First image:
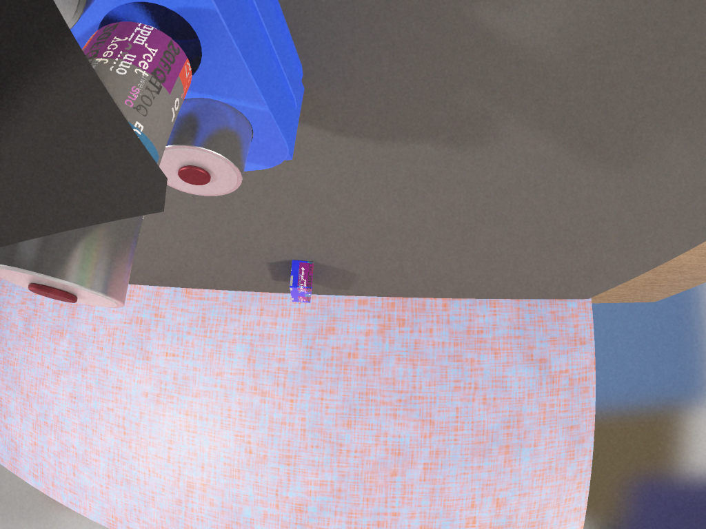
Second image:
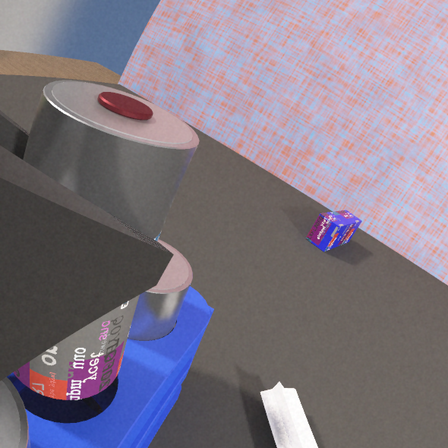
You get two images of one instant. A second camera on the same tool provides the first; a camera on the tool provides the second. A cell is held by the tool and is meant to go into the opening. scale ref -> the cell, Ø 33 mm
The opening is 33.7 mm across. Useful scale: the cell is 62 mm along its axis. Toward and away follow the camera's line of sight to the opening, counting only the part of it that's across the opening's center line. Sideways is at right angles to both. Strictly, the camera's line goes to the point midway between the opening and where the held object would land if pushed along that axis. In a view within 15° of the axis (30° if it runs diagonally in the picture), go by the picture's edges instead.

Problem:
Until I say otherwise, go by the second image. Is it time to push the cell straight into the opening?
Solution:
Yes. It's lined up and straight, so push it straight in.
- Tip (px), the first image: (136, 67)
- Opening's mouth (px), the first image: (147, 48)
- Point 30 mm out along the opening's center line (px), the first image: (105, 130)
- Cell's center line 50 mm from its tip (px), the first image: (65, 239)
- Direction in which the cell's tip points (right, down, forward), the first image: [0.05, -0.95, 0.30]
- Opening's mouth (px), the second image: (61, 370)
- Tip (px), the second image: (63, 348)
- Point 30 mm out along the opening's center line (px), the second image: (73, 279)
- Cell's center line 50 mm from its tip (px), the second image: (103, 162)
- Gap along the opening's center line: 0.0082 m
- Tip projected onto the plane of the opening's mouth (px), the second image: (61, 370)
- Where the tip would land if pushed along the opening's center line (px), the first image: (147, 48)
